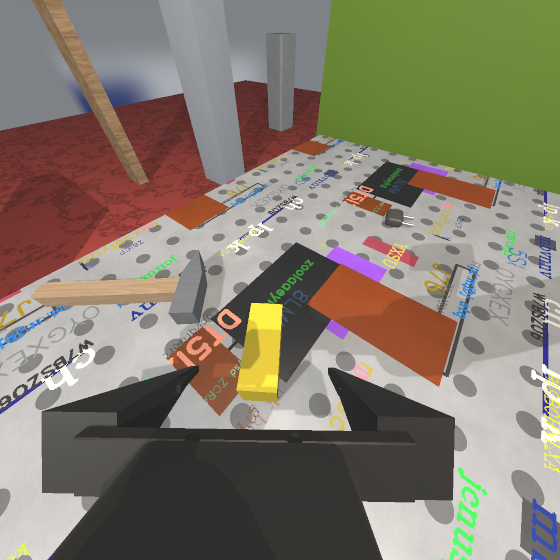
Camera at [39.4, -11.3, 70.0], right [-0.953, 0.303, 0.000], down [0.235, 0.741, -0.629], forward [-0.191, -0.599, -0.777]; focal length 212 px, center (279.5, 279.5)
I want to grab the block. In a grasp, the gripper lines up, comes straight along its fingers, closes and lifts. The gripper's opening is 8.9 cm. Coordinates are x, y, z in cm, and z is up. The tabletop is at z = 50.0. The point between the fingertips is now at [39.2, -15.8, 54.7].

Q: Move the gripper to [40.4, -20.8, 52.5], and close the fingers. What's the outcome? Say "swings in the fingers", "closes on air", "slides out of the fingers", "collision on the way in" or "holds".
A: holds
